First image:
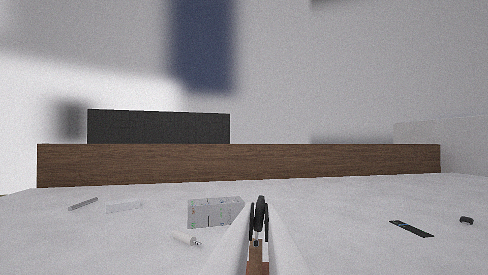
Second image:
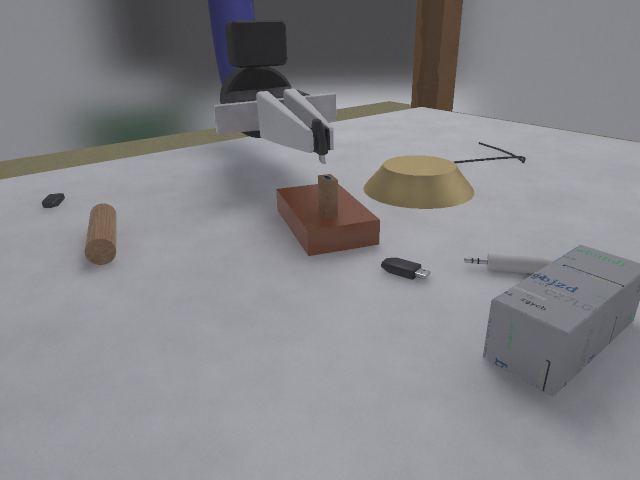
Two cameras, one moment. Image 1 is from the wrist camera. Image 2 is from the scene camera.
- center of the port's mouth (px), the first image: (256, 243)
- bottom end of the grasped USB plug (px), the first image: (256, 237)
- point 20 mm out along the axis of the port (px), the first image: (256, 216)
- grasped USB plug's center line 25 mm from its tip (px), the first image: (260, 202)
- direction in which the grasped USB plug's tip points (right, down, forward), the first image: [-0.13, 0.99, -0.01]
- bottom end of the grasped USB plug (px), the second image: (322, 162)
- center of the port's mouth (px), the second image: (327, 177)
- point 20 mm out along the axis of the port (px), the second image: (327, 148)
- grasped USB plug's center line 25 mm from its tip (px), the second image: (317, 126)
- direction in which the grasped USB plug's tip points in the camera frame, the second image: [0.14, 0.88, 0.46]
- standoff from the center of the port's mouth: 0.85 cm
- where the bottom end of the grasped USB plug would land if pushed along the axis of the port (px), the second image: (322, 174)
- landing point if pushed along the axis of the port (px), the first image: (256, 249)
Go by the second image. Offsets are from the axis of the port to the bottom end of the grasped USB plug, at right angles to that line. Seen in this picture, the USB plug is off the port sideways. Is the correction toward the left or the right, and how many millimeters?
Toward the right, 3.2 mm
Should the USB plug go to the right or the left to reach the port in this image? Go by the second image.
The right
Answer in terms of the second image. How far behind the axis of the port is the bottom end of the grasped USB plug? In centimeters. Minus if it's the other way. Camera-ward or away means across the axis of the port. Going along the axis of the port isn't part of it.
0.77
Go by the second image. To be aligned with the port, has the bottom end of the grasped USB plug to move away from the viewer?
no
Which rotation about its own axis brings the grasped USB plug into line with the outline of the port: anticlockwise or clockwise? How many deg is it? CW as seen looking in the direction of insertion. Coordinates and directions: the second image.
Can't tell exactly from this view: somewhere between 31.0° clockwise and 6.0° anticlockwise. I'd look again from closer, or from another side.
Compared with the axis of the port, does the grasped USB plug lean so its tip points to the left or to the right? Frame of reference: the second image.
right
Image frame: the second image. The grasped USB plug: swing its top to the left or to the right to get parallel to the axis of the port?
right
